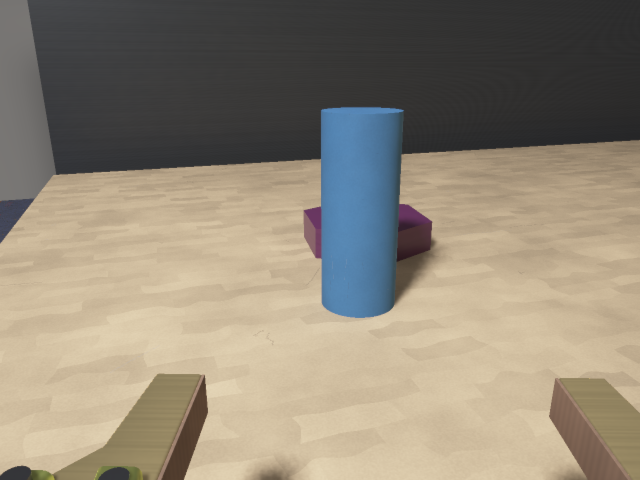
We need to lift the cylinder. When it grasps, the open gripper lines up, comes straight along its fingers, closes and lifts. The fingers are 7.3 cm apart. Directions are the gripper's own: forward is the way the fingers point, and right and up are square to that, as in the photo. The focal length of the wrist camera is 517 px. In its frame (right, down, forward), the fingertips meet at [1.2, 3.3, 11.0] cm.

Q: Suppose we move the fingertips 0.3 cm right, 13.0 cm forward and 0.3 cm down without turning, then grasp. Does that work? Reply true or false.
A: false
